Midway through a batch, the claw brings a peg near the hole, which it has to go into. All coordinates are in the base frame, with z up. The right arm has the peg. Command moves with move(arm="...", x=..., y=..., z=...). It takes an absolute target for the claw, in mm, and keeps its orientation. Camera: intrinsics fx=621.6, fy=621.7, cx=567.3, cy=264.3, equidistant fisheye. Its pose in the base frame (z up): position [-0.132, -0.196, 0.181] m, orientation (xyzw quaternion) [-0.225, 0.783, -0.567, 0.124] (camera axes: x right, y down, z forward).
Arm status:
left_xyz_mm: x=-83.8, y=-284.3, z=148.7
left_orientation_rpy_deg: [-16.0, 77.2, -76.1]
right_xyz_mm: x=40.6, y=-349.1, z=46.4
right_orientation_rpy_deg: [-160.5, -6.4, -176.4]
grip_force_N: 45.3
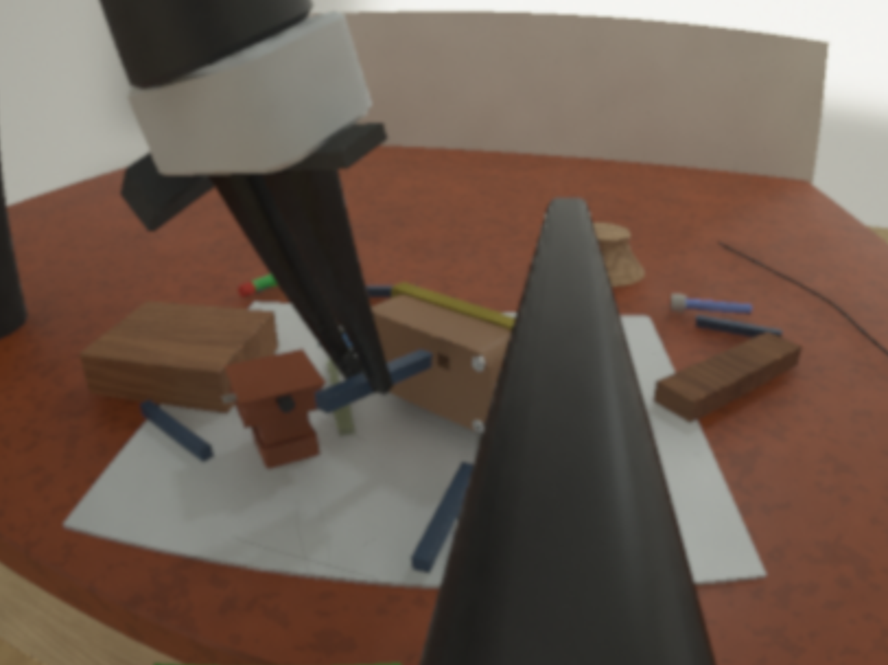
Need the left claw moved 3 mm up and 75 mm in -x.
move(arm="left", x=-158.8, y=-284.3, z=151.7)

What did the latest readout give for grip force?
45.3 N
